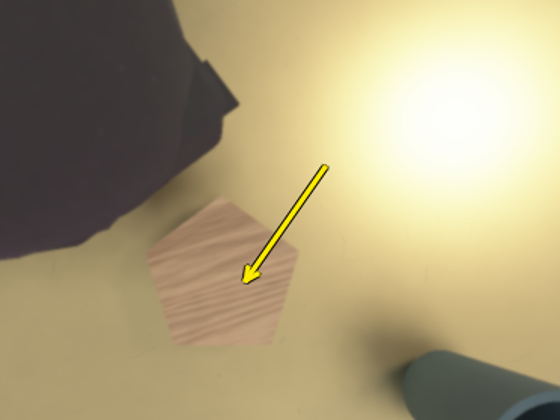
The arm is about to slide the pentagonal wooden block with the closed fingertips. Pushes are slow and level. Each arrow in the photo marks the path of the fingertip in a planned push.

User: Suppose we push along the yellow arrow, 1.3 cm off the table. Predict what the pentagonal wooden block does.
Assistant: It slides, and turns clockwise by about 30° (seen from above).
